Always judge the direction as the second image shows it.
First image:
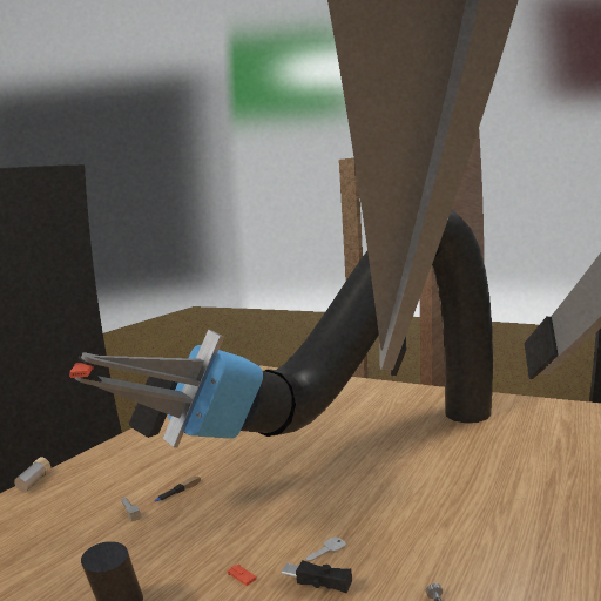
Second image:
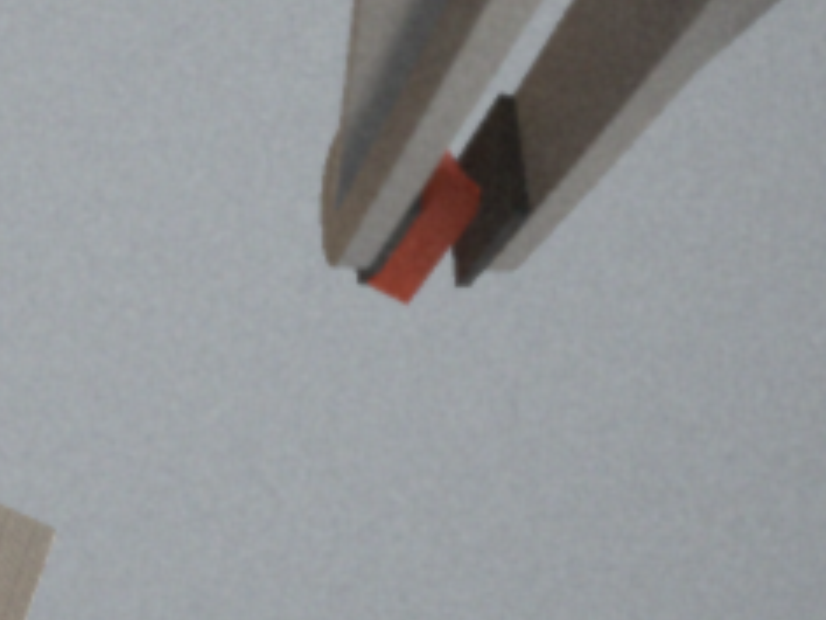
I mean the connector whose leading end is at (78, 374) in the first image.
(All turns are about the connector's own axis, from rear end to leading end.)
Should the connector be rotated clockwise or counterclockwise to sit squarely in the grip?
counterclockwise
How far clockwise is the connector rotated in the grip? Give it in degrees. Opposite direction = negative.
26.9
